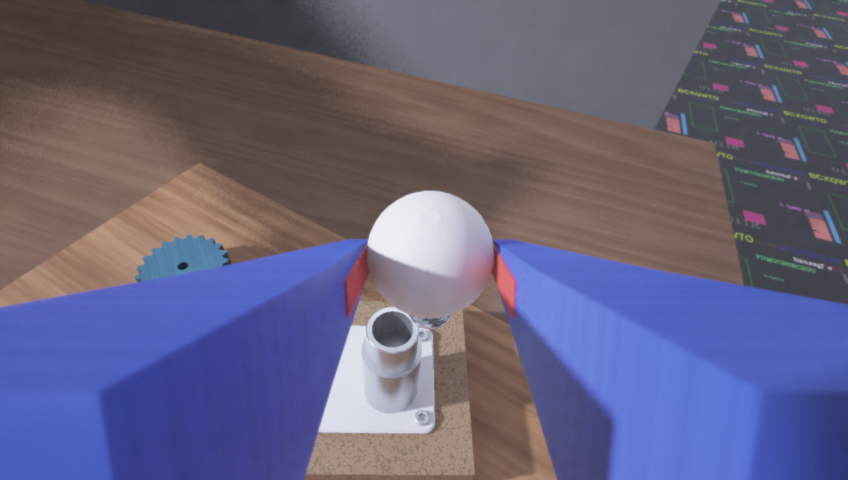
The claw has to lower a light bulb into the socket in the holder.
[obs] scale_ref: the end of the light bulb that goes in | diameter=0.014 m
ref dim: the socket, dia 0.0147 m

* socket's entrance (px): x=392, y=328
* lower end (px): x=430, y=309
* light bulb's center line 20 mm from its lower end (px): x=430, y=277
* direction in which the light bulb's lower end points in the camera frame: [0.00, 0.54, 0.84]
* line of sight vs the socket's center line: 31°
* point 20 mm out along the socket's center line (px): x=393, y=296
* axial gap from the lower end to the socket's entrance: 26.1 mm
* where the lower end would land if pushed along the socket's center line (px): x=424, y=351
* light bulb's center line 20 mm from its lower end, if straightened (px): x=436, y=267

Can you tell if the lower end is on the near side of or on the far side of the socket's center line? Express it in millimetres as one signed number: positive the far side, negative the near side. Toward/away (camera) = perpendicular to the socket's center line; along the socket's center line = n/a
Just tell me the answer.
-7.7

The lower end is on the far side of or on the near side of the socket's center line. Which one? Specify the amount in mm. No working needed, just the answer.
7.7 mm to the near side

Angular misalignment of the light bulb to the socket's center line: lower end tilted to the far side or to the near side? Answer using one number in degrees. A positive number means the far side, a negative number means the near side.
+9

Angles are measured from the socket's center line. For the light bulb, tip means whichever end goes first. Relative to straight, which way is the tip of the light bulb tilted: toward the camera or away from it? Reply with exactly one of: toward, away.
away

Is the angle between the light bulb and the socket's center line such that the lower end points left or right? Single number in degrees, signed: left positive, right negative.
-4
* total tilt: 10°
